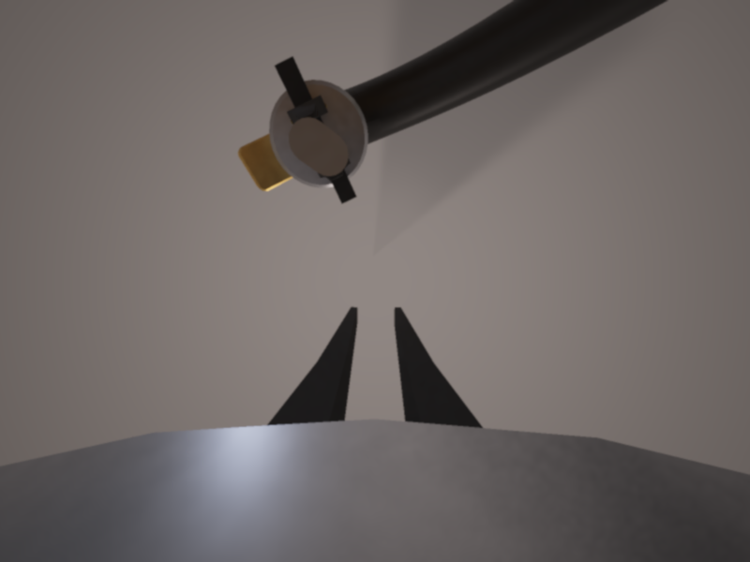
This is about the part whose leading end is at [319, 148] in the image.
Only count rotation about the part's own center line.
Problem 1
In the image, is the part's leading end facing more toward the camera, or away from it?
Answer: Toward
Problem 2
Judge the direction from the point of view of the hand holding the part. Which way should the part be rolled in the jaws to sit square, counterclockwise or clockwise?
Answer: Counterclockwise
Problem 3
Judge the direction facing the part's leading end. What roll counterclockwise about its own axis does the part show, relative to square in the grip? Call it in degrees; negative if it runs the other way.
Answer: 30.1
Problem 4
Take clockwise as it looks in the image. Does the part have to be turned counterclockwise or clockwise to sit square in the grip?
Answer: Clockwise
